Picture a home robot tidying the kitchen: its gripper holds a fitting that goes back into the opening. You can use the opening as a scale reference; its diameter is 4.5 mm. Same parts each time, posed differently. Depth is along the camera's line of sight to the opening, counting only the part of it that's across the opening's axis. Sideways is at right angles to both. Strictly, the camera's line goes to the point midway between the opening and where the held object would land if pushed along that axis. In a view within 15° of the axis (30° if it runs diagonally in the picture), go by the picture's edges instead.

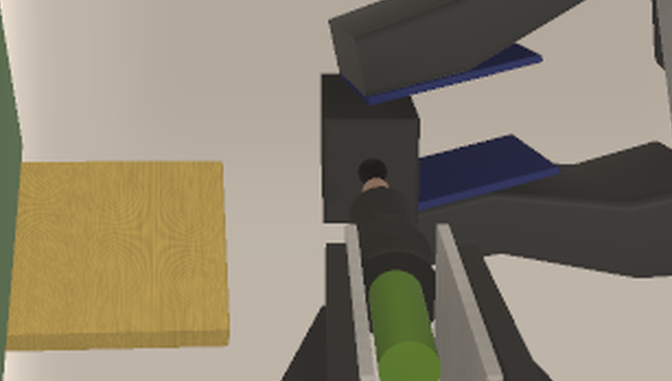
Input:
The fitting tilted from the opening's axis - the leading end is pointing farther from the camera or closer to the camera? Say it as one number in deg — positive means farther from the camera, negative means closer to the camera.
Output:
0.0
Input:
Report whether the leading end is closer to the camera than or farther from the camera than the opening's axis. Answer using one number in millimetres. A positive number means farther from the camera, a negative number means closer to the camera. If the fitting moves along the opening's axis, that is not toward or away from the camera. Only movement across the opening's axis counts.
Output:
0.0
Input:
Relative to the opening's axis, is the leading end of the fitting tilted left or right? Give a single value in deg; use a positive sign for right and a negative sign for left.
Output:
0.0
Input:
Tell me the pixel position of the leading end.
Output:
[376, 190]

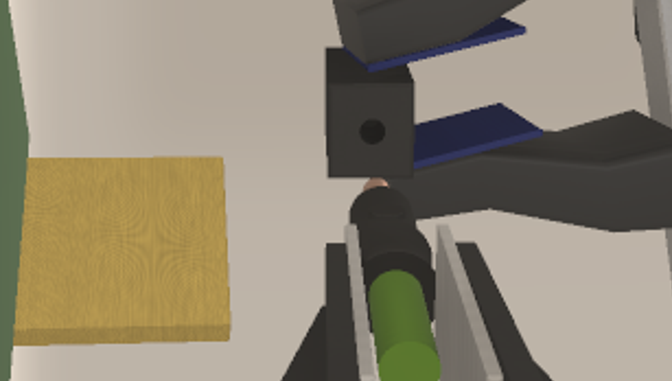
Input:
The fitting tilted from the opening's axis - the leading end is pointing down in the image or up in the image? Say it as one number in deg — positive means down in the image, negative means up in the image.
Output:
0.0
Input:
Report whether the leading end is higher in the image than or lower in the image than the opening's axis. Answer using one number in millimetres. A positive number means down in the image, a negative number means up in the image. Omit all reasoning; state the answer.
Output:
1.3
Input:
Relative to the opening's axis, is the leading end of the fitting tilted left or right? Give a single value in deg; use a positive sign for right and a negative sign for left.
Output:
0.0
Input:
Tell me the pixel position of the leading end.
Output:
[376, 190]

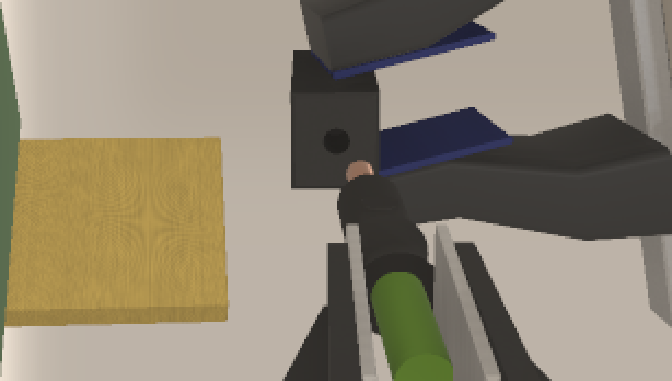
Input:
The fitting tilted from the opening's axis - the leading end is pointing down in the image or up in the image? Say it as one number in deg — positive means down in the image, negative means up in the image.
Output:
-2.6
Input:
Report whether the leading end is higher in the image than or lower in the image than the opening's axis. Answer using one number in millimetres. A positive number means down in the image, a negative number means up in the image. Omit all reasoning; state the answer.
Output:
-2.4
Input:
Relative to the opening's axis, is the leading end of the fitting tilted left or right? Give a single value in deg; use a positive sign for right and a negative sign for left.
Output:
-3.7
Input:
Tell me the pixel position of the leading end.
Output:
[359, 173]

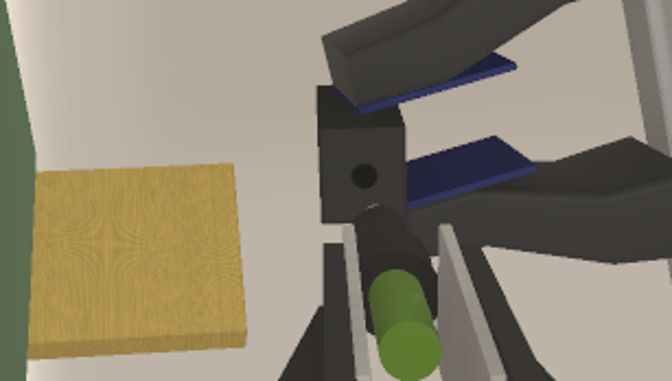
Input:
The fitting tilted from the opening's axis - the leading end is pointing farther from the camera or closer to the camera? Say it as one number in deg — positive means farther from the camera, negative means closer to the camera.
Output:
5.5
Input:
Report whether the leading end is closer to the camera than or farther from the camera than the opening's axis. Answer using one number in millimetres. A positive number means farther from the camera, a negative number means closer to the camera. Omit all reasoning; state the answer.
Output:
-1.3
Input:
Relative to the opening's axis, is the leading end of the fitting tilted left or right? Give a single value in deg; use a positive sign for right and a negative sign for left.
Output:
-1.0
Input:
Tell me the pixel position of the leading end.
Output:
[375, 217]

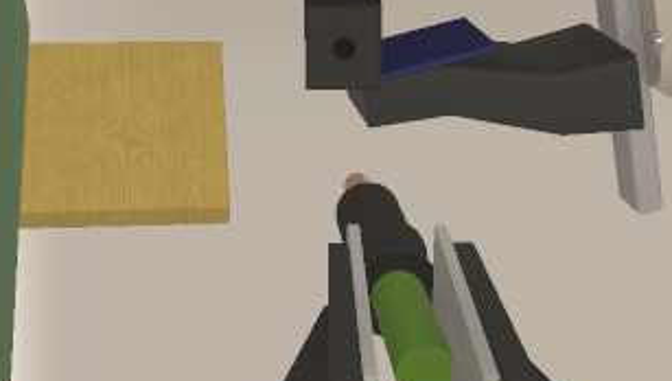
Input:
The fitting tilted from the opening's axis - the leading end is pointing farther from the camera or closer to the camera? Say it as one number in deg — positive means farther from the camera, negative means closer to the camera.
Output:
4.0
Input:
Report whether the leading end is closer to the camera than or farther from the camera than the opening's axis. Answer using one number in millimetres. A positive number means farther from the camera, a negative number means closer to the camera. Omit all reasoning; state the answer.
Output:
3.7
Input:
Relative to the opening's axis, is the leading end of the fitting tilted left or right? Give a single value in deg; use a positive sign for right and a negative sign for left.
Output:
-4.6
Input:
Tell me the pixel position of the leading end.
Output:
[357, 185]

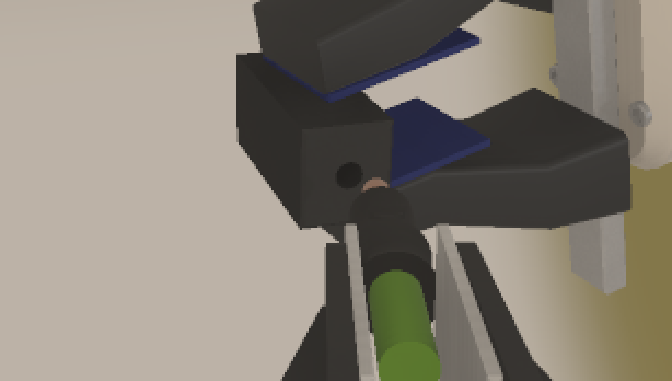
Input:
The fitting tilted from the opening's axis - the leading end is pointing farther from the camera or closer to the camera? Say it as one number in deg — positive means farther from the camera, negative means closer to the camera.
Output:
18.3
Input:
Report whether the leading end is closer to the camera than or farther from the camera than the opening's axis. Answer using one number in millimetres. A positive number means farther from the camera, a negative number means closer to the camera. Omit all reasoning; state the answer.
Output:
-1.4
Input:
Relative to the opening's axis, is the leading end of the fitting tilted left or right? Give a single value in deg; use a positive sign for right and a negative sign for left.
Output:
8.8
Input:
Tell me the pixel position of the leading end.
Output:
[376, 190]

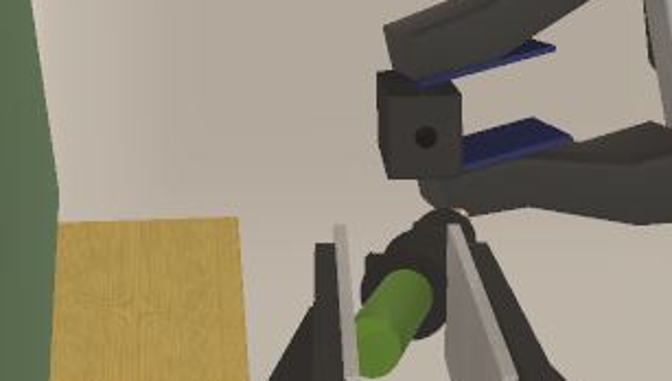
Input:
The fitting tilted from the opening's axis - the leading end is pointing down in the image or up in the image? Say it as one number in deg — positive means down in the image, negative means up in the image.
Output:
2.9
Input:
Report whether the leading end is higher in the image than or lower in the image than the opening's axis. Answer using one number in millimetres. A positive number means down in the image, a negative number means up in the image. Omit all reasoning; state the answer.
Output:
0.3
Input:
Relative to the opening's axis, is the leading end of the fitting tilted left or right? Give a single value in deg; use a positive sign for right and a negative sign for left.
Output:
14.8
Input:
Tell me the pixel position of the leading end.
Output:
[457, 221]

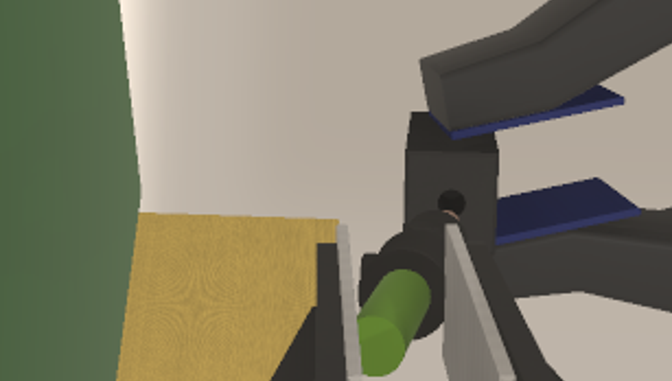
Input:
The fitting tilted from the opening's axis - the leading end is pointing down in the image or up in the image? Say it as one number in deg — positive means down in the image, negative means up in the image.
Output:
3.4
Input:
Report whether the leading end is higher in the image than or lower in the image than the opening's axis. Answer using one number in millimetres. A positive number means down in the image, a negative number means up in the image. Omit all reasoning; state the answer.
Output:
-1.1
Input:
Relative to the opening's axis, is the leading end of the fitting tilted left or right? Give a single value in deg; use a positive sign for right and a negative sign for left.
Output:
6.8
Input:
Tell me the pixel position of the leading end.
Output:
[446, 223]
